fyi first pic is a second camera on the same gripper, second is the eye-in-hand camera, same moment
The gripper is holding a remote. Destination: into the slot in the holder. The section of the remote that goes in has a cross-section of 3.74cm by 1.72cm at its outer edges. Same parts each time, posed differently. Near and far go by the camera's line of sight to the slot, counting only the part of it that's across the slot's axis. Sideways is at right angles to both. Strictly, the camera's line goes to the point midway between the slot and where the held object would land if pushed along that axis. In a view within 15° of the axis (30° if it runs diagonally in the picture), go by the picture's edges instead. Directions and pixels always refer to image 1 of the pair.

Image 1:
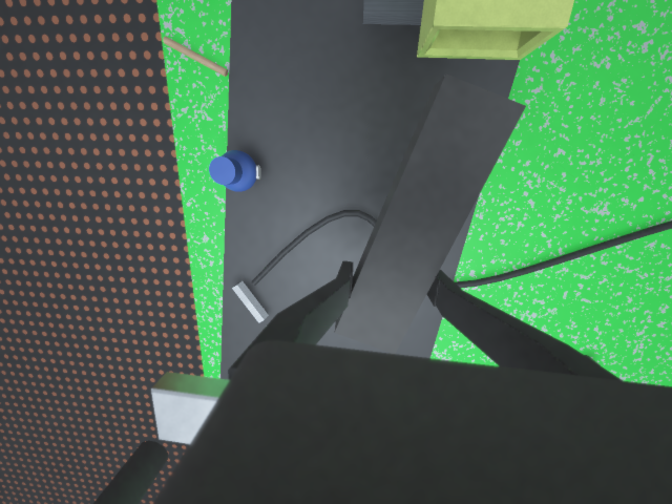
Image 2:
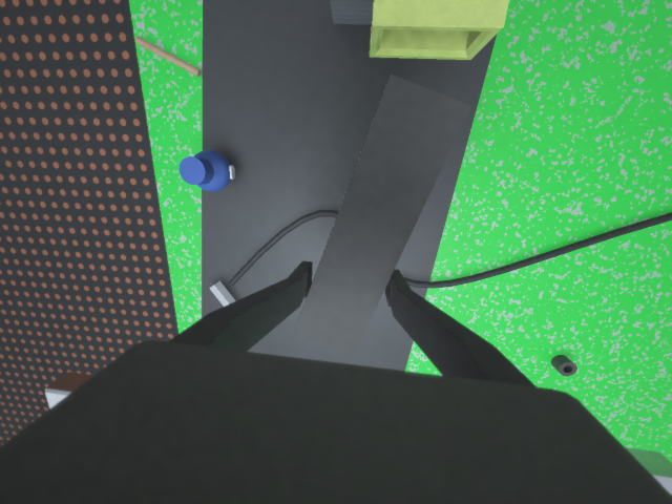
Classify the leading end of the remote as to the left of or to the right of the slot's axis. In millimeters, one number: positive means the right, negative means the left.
+2
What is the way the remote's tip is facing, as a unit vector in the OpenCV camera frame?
[0.34, -0.90, -0.28]

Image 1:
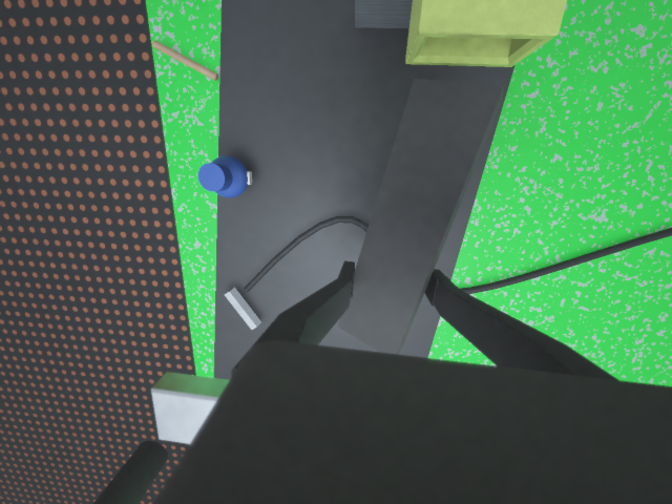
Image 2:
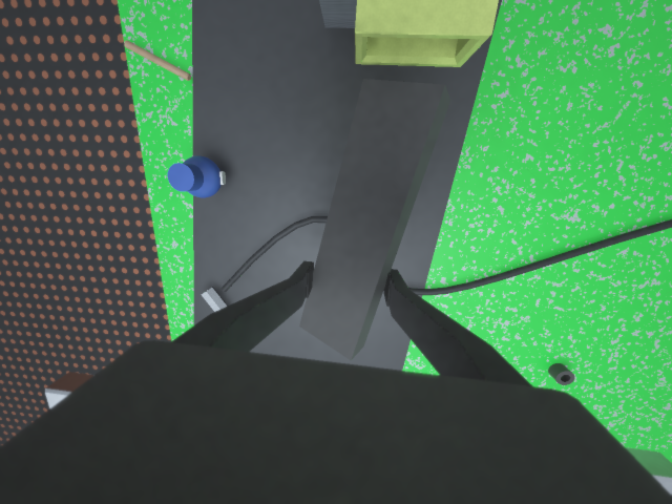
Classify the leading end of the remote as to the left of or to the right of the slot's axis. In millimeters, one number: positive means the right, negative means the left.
-2
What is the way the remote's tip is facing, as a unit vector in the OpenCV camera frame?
[0.25, -0.93, -0.28]

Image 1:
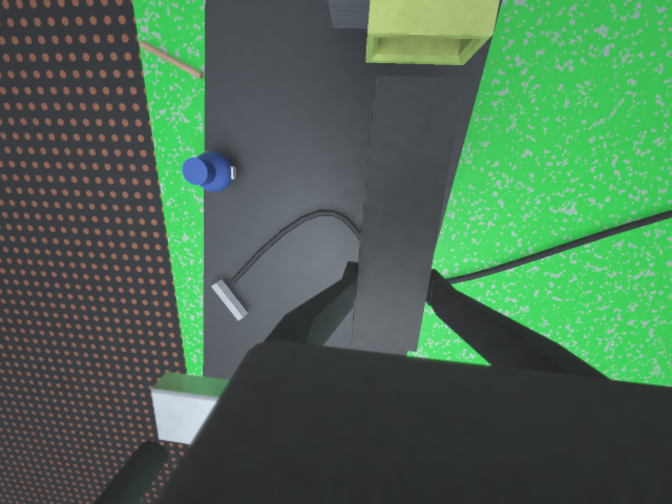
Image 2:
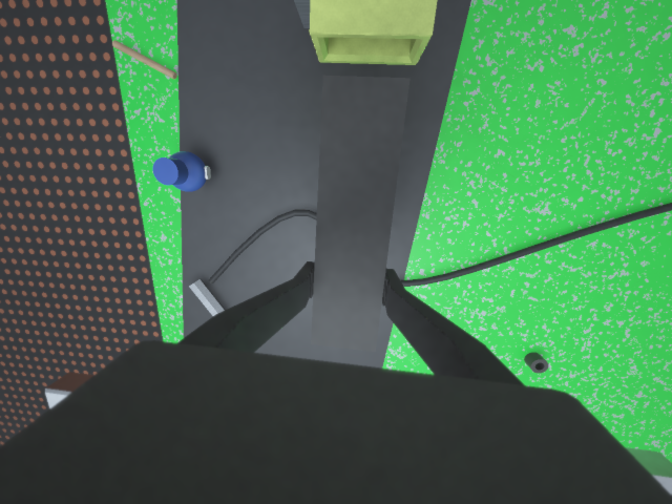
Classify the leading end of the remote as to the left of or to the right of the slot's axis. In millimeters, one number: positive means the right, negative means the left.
0
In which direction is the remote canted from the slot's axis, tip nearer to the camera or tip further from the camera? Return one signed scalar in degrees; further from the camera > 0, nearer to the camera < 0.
0
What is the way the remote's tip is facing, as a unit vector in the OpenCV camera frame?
[0.06, -0.96, -0.27]

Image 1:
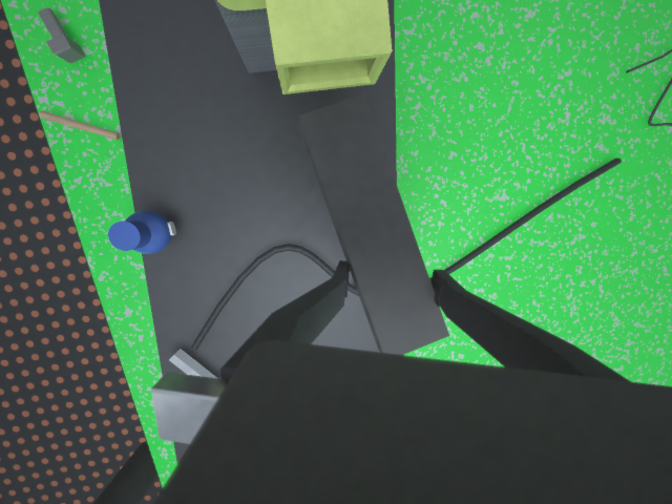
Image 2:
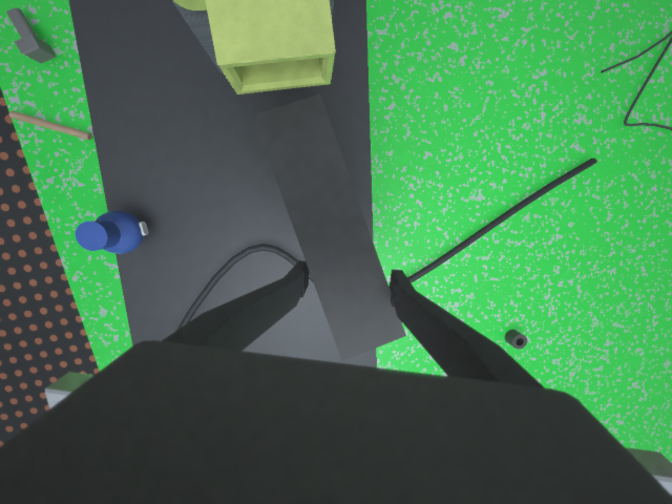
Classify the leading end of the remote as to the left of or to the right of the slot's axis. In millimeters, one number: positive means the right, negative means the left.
-3
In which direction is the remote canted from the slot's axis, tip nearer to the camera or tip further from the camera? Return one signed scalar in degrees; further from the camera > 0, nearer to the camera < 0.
+7
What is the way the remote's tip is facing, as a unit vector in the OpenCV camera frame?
[-0.34, -0.94, -0.03]

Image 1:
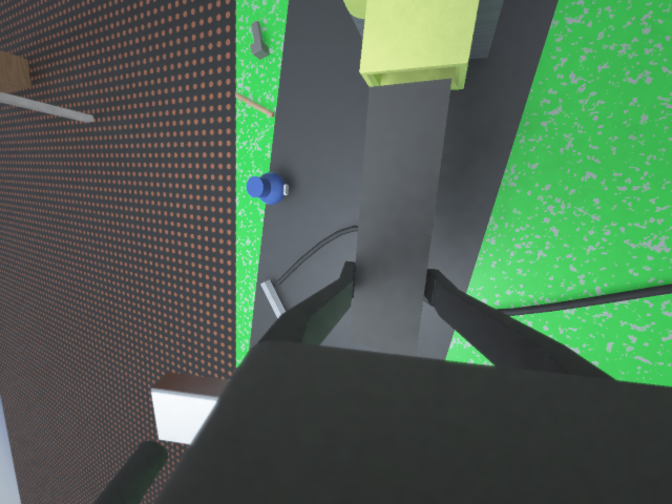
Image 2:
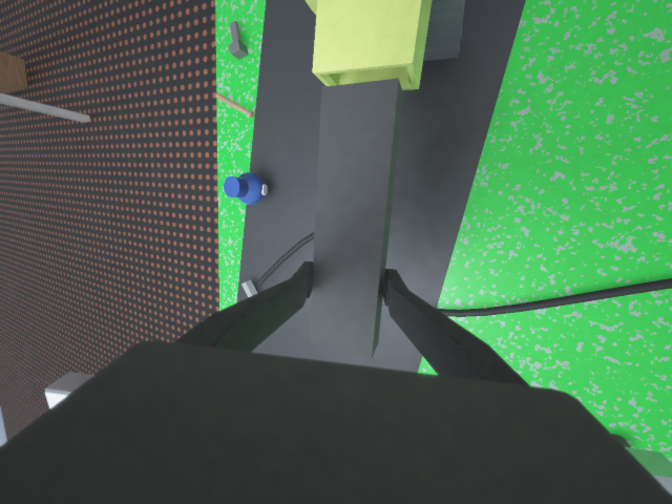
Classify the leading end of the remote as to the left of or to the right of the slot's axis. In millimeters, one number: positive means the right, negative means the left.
-1
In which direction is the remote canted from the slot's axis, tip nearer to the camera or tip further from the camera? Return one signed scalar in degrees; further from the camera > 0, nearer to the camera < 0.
+1
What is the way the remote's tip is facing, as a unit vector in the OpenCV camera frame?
[0.06, -0.98, -0.17]
